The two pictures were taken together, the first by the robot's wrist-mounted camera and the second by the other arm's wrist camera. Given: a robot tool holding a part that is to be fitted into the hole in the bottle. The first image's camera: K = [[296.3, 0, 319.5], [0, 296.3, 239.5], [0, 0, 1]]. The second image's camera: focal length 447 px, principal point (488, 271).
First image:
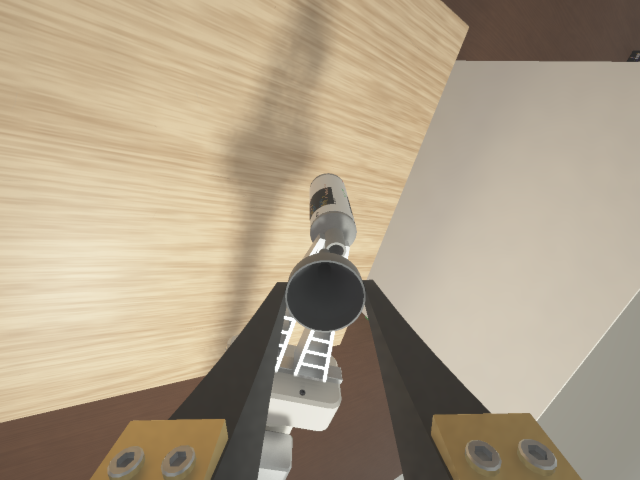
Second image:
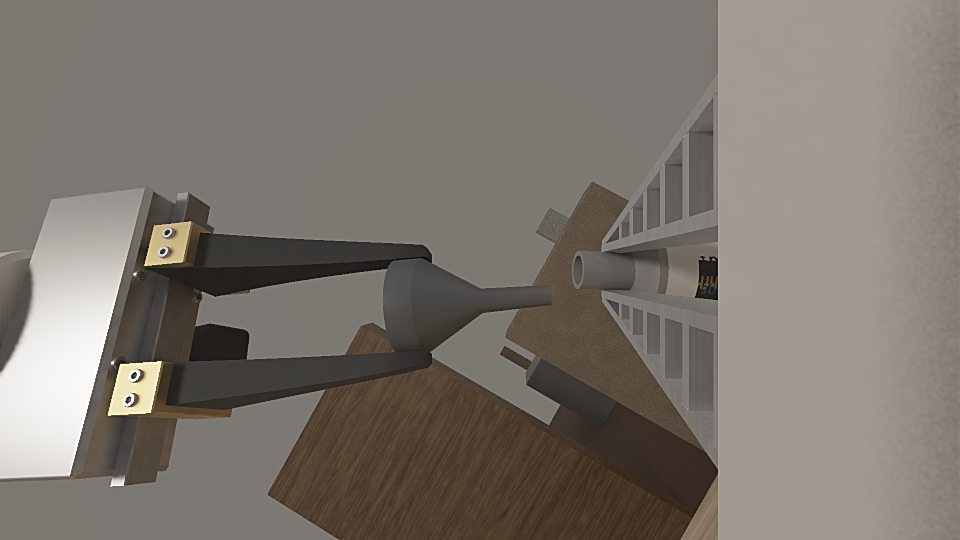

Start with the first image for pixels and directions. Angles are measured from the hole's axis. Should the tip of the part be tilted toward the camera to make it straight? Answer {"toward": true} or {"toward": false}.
{"toward": true}
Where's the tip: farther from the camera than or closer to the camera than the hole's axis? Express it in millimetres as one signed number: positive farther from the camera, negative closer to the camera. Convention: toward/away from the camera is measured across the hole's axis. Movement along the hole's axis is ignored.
-5.7
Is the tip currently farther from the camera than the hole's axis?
No
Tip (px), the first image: (324, 253)
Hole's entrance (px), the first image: (335, 251)
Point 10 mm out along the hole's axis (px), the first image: (337, 260)
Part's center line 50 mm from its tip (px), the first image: (325, 290)
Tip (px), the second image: (550, 295)
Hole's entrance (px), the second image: (577, 270)
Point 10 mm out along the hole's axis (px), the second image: (551, 269)
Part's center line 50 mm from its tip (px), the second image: (418, 306)
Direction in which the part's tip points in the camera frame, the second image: [0.99, -0.09, -0.12]
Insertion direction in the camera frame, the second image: [0.99, 0.03, 0.12]
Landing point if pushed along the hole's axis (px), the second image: (575, 295)
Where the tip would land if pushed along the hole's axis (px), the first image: (323, 245)
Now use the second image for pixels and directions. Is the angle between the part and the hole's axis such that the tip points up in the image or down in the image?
Up
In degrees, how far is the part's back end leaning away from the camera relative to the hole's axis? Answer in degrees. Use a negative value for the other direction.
14
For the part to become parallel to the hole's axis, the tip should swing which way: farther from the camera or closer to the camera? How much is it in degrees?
Farther, 14°
